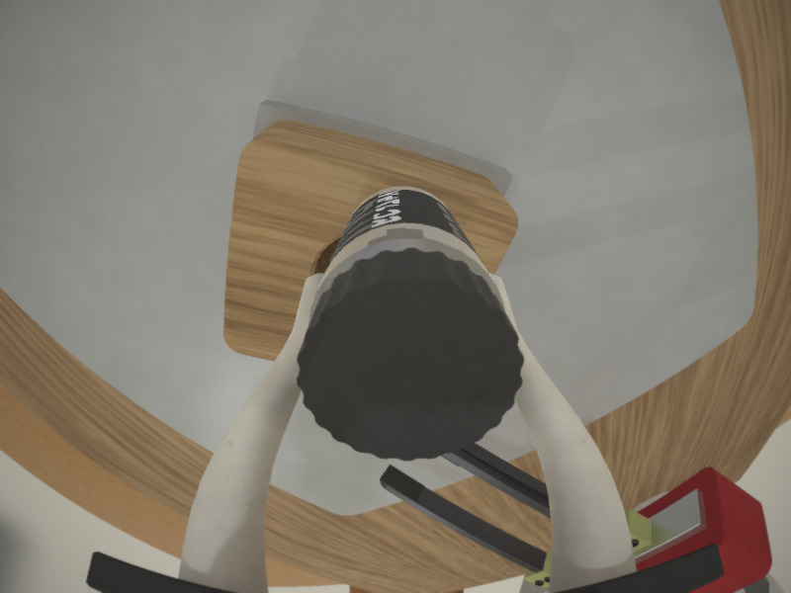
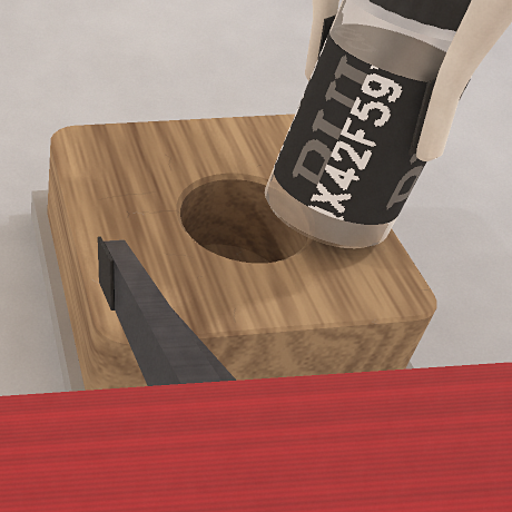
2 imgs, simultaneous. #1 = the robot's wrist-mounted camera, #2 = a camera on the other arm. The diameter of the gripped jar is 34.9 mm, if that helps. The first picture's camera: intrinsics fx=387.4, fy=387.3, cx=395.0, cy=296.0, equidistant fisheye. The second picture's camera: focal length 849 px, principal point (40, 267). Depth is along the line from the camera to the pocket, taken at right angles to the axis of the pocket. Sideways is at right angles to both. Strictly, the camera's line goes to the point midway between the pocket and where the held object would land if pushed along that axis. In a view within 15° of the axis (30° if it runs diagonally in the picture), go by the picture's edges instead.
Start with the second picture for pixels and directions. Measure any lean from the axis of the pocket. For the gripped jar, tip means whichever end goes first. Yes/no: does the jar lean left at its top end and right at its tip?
no
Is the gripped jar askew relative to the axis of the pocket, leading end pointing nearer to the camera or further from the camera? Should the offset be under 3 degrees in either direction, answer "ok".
nearer
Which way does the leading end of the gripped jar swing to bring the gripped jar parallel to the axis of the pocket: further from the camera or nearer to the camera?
further
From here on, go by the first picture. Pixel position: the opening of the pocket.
(366, 280)
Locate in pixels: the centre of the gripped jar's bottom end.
(402, 240)
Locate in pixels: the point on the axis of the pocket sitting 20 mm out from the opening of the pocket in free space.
(366, 318)
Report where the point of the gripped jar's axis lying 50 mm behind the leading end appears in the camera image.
(406, 313)
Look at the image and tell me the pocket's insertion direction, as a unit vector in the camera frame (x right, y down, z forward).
[-0.06, -0.60, 0.80]
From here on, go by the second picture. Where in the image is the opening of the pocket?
(245, 215)
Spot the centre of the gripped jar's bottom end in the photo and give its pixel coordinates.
(323, 215)
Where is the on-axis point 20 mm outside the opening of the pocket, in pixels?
(260, 158)
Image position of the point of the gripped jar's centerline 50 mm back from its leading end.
(402, 46)
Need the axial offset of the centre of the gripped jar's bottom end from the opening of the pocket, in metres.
0.0034 m
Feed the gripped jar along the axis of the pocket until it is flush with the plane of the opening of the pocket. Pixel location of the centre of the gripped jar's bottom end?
(319, 224)
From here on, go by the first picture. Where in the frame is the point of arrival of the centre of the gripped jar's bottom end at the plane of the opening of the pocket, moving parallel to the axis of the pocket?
(401, 235)
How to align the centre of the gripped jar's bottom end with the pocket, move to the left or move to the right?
left
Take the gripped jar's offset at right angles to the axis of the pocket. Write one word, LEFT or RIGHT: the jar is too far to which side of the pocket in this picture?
RIGHT
